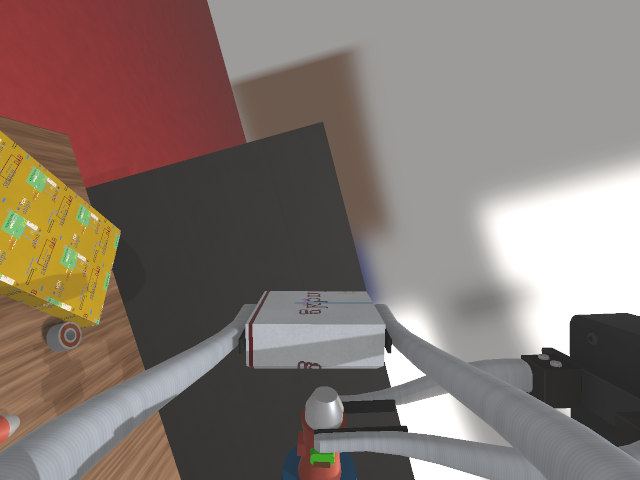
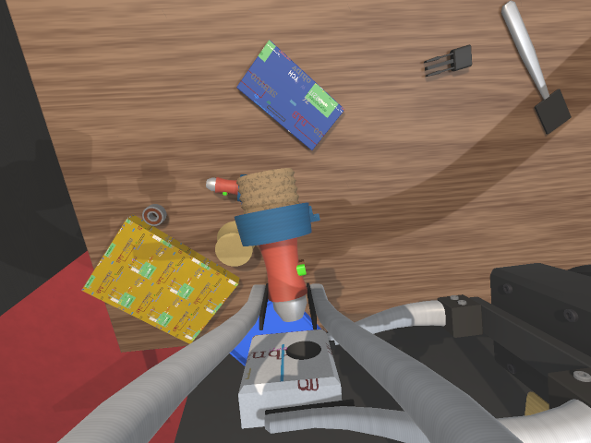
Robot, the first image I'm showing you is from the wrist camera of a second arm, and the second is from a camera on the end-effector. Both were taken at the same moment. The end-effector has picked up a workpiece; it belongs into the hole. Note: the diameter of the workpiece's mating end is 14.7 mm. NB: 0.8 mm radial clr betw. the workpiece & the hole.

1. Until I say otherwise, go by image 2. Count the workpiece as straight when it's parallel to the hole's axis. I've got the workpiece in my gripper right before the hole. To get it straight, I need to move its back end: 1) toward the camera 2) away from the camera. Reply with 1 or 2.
1
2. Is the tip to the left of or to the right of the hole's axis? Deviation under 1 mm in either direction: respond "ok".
left
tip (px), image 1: [325, 394]
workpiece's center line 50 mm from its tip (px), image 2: [270, 204]
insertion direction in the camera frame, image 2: [0.08, 0.99, 0.09]
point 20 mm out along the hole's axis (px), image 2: [300, 307]
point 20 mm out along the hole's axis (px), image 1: [311, 404]
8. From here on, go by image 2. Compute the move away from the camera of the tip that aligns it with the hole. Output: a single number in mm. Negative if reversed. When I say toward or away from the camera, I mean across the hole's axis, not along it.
5.4
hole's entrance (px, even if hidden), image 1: [311, 353]
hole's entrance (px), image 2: [303, 349]
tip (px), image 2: [292, 317]
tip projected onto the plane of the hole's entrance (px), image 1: [325, 349]
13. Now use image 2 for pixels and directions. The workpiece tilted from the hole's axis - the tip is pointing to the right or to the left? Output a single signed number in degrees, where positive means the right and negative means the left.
6.0
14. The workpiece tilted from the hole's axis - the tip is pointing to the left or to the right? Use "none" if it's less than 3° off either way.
right
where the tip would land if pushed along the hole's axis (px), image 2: [296, 356]
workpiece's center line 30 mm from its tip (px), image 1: [320, 459]
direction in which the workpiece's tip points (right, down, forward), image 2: [0.19, 0.98, 0.04]
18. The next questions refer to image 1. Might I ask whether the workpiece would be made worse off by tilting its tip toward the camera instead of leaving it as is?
Yes
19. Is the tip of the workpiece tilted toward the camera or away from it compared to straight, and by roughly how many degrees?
Toward the camera, 6.0°
